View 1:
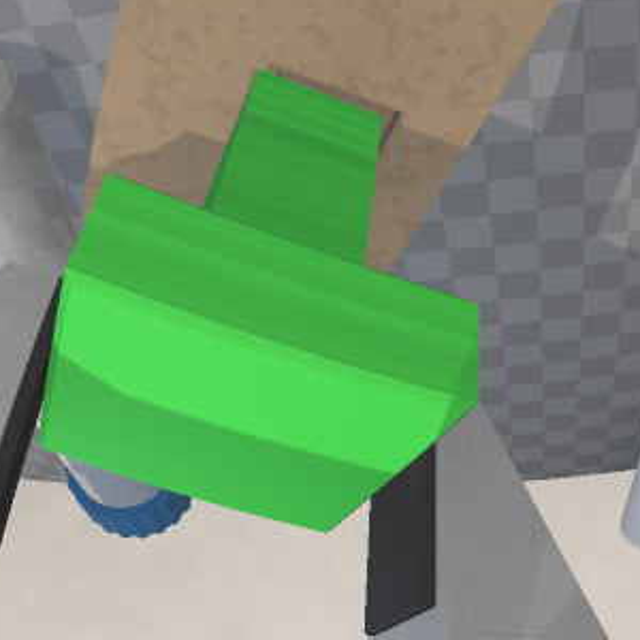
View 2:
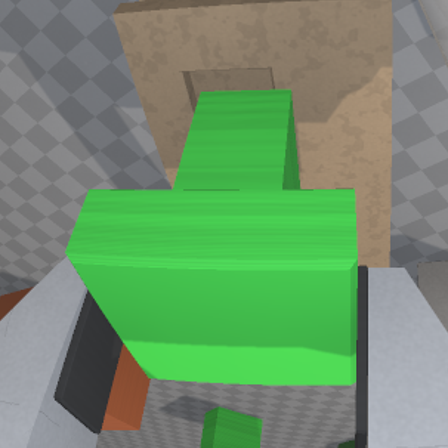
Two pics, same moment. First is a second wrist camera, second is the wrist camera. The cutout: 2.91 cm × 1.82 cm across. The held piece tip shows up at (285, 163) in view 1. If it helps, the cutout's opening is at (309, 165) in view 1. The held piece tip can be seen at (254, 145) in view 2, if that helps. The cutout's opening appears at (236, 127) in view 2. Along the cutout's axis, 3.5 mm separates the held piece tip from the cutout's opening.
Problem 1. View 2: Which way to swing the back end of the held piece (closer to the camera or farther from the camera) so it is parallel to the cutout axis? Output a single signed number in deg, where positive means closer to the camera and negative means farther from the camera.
-1
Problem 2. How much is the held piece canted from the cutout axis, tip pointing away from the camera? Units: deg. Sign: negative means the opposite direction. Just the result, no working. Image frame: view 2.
1
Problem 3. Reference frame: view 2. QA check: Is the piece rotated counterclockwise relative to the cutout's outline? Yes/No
No
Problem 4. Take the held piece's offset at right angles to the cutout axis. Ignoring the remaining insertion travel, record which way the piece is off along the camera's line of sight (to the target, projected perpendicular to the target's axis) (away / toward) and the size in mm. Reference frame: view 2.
Away, 0.7 mm
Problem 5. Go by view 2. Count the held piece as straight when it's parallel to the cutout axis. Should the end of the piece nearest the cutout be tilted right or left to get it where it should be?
right
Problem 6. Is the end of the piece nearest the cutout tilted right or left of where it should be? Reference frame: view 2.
left
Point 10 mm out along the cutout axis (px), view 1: (302, 213)
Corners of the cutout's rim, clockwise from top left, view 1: (280, 75), (402, 115), (334, 240), (229, 209)
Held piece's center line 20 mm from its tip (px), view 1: (260, 268)
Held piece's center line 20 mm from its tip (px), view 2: (243, 218)
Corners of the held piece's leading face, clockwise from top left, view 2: (200, 91), (291, 89), (300, 191), (223, 192)
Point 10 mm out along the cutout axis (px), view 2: (228, 160)
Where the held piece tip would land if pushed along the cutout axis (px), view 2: (256, 134)
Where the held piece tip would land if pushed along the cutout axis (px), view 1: (288, 147)
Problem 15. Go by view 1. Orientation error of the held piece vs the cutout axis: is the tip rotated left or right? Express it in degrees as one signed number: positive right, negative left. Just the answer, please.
2
